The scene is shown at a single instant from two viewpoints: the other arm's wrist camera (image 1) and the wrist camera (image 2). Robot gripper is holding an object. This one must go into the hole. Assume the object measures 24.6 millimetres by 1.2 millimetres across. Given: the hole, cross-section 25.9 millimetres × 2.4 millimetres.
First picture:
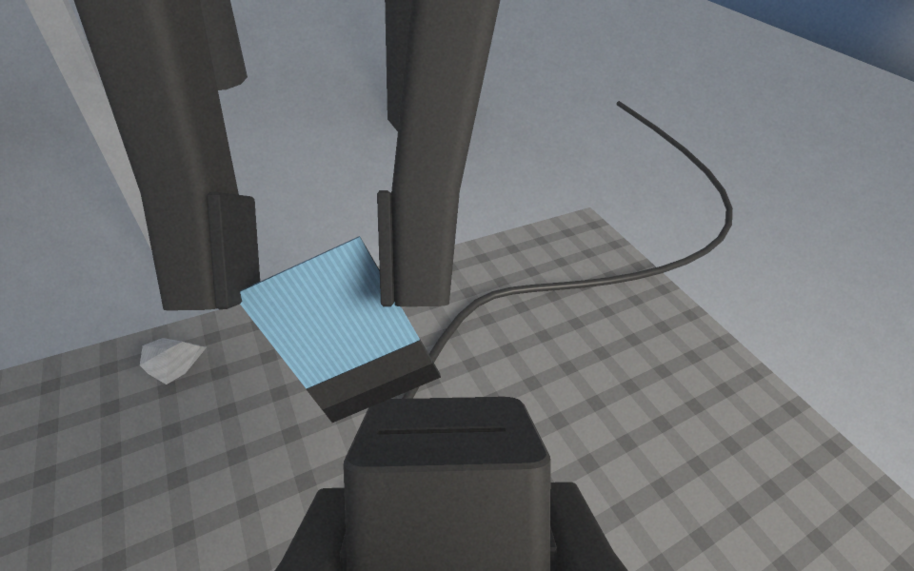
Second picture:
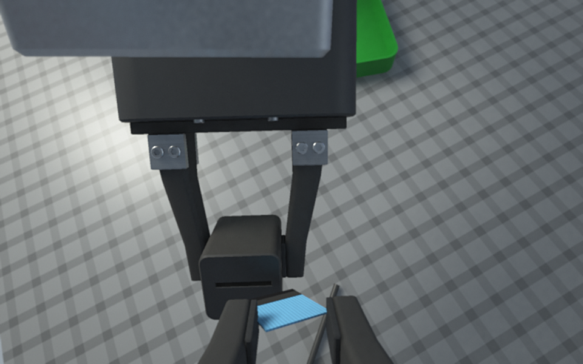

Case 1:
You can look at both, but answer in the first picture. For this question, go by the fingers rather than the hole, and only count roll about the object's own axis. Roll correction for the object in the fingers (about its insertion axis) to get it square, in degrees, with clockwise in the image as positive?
5°
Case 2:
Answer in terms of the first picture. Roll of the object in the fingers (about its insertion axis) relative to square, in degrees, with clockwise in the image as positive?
-5°
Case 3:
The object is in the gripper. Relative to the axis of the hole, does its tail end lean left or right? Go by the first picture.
Left
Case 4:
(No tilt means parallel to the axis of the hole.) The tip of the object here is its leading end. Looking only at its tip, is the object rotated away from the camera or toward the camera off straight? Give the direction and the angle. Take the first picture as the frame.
Away from the camera, 23°
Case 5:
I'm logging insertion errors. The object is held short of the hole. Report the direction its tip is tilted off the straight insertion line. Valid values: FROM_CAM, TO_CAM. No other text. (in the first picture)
FROM_CAM
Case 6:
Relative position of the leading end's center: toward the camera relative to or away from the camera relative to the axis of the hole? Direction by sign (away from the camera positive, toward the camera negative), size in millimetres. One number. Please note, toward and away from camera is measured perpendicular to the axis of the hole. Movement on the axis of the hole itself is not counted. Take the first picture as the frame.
2.7
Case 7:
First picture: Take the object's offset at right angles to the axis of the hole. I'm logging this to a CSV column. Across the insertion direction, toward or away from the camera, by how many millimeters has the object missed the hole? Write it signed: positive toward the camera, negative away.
-2.7
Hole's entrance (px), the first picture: [441, 430]
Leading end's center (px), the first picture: [385, 398]
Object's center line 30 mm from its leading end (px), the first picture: [306, 281]
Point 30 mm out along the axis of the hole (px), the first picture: [439, 282]
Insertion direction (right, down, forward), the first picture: [0.01, 1.00, 0.09]
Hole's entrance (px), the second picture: [243, 284]
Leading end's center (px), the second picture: [267, 296]
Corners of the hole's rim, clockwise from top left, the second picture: [215, 283], [271, 281], [271, 285], [215, 287]
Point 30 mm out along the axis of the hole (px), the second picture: [232, 337]
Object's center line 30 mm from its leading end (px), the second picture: [295, 317]
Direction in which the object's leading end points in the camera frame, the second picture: [-0.40, 0.09, 0.91]
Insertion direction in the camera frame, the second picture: [-0.02, -0.33, 0.94]
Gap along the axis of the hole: 6.2 mm
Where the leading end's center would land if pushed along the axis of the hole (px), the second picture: [268, 287]
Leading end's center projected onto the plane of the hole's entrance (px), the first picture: [386, 427]
